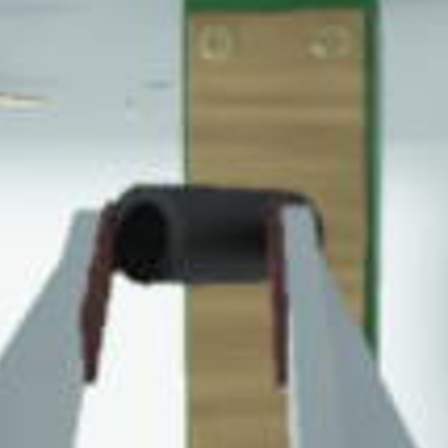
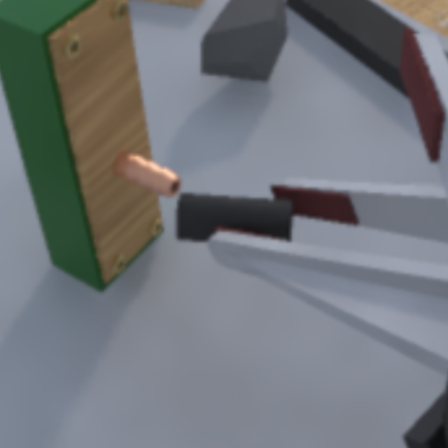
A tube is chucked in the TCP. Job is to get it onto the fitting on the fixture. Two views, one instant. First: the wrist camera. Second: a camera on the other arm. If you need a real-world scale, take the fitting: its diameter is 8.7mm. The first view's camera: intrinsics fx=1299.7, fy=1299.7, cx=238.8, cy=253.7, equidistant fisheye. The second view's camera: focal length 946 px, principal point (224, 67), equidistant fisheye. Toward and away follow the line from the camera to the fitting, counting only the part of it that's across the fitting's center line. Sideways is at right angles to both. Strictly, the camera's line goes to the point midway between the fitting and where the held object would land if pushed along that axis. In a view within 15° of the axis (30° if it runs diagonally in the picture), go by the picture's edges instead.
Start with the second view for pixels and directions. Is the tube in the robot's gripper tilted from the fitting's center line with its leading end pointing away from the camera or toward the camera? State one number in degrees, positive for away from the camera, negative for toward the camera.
-19
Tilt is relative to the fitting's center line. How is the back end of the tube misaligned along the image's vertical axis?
Tilted up
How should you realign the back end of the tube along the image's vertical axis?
Tilt it down
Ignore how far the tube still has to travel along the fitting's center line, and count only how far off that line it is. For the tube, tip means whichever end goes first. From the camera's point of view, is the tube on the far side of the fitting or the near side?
The near side
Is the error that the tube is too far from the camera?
No
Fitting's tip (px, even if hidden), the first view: (250, 255)
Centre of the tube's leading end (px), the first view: (286, 236)
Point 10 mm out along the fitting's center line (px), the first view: (240, 258)
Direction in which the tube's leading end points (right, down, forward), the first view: [0.60, 0.00, 0.80]
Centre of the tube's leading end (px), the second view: (179, 216)
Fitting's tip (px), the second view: (174, 187)
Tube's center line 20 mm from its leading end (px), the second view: (246, 221)
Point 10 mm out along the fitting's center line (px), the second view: (201, 199)
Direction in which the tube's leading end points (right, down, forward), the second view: [-0.99, -0.05, 0.13]
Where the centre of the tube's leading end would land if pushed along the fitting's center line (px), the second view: (162, 208)
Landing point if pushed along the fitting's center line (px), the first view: (291, 234)
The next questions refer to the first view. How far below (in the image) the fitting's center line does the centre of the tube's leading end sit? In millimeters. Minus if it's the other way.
-3.4
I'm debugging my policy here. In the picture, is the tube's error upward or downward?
Upward
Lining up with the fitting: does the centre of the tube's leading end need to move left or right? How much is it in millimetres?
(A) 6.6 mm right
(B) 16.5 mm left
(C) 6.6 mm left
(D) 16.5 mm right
C
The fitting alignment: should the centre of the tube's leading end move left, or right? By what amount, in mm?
6.6 mm left
